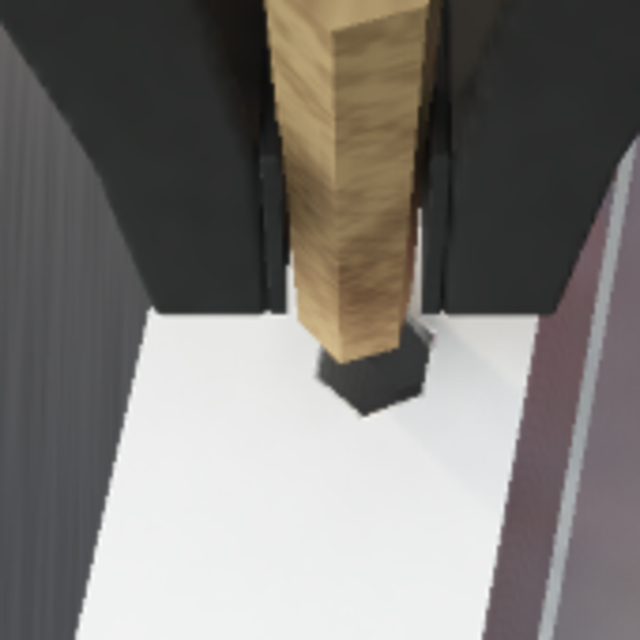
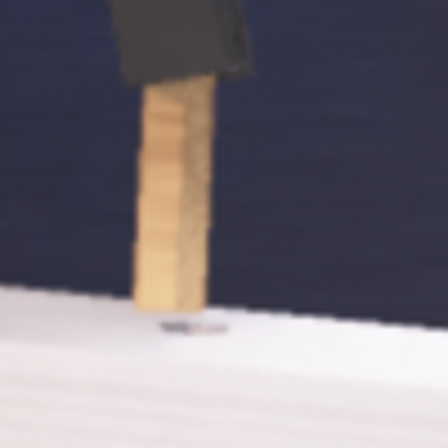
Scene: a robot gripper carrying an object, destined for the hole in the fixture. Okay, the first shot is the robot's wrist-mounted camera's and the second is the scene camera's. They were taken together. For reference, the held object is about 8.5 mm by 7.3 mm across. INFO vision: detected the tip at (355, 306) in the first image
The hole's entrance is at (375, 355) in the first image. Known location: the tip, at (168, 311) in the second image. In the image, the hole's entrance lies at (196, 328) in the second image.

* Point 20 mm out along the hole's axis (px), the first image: (318, 292)
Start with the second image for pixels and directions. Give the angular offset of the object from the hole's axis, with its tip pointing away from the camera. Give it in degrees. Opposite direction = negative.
-11
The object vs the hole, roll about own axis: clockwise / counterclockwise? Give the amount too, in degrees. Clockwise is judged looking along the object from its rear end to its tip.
Clockwise, 3 deg
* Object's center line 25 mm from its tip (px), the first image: (355, 209)
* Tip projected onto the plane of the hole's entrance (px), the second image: (168, 328)
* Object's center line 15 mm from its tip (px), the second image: (175, 181)
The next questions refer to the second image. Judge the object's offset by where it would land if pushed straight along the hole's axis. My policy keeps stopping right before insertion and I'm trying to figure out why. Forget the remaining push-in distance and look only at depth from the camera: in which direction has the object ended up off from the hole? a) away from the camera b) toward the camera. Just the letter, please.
b
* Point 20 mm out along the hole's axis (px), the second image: (202, 157)
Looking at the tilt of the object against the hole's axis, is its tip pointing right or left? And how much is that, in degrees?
Left, 1 deg
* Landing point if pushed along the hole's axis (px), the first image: (360, 312)
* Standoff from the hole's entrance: 2.0 mm
